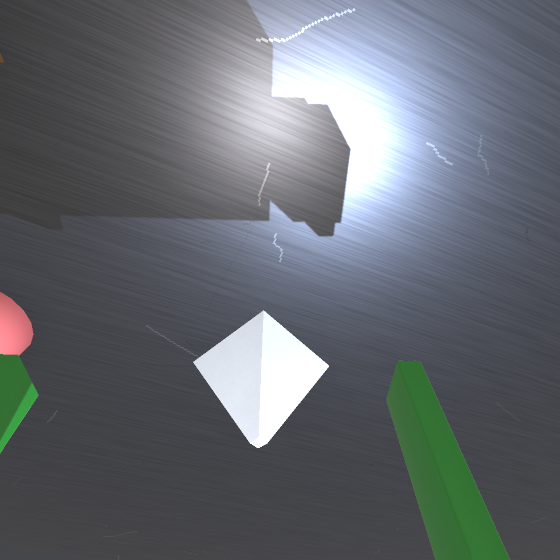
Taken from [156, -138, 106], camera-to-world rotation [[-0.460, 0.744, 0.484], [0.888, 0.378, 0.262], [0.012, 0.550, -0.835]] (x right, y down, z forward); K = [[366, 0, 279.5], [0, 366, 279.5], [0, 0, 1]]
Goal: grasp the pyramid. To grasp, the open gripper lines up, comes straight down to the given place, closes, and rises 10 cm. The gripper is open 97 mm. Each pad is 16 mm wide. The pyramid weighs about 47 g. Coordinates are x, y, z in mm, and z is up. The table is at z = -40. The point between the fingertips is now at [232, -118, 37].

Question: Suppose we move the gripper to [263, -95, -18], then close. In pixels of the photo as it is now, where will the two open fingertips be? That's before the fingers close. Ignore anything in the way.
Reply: [144, 338] and [357, 342]

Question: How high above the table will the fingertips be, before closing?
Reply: 22 mm

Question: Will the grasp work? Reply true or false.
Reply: false

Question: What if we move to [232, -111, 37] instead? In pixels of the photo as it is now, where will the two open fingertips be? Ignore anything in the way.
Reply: [60, 381] and [410, 386]

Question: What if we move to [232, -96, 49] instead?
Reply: [97, 437] and [470, 441]
